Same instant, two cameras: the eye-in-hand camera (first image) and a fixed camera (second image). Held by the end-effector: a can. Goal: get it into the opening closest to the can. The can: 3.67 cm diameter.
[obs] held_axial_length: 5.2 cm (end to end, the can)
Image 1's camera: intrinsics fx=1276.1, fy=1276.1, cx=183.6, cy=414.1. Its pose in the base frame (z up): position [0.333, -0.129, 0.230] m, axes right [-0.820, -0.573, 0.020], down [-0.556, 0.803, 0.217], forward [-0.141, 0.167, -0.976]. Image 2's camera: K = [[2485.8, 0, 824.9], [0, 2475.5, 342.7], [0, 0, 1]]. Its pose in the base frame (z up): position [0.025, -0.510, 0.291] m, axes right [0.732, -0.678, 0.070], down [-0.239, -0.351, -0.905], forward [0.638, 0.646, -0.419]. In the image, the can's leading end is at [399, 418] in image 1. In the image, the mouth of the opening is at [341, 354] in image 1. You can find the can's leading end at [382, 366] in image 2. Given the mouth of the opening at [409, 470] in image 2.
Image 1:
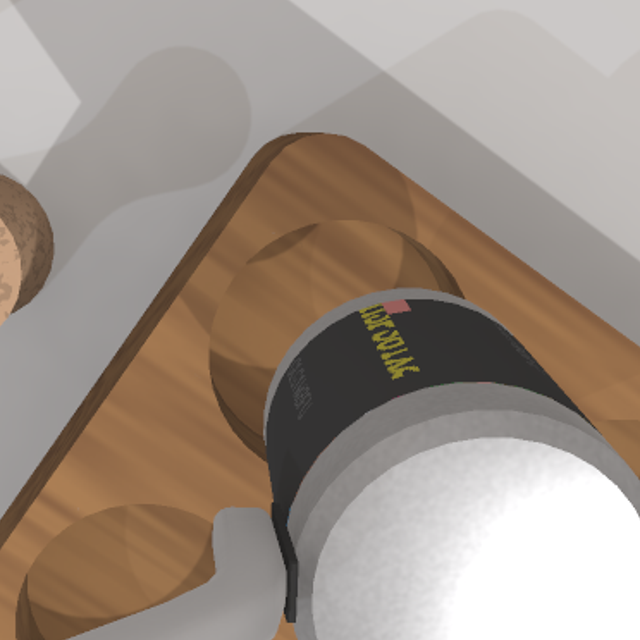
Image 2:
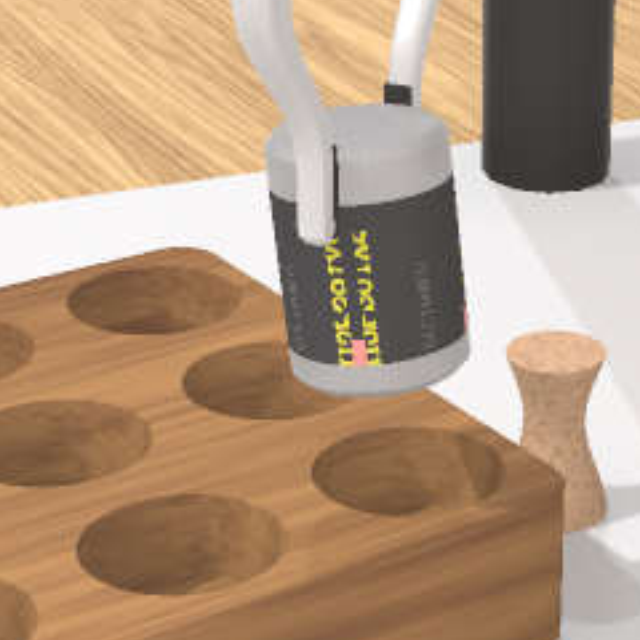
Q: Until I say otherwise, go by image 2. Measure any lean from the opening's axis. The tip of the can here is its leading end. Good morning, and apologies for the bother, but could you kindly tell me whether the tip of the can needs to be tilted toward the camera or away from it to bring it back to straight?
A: Away
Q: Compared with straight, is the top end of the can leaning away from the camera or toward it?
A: Away
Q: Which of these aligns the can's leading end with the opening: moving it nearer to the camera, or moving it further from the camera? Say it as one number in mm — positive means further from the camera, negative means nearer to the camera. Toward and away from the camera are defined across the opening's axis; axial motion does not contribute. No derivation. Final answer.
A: 2
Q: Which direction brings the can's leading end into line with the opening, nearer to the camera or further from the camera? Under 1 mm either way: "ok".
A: further
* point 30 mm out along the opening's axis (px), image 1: [374, 394]
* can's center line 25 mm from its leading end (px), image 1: [432, 489]
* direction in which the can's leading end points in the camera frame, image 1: [0.01, -0.33, 0.94]
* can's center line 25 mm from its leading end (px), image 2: [369, 253]
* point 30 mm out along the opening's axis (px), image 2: [409, 343]
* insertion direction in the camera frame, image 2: [-0.07, 0.91, 0.42]
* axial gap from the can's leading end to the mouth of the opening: 26 mm
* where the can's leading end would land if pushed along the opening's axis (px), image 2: [383, 475]
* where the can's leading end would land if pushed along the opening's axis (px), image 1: [368, 381]
